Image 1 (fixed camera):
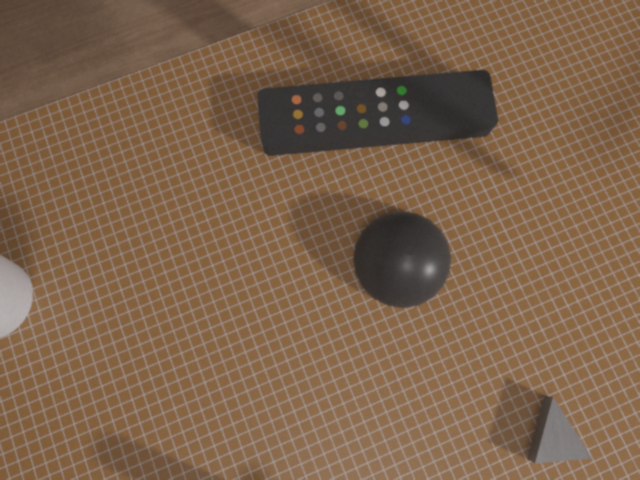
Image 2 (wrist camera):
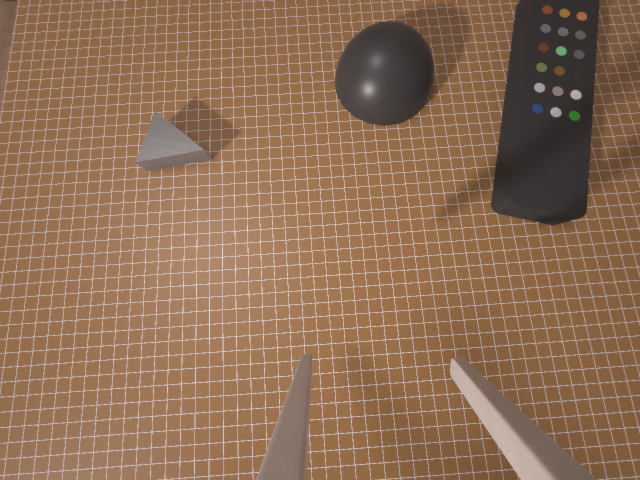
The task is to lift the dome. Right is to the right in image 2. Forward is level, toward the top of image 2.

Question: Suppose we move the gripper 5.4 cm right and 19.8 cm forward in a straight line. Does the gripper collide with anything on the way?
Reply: No.
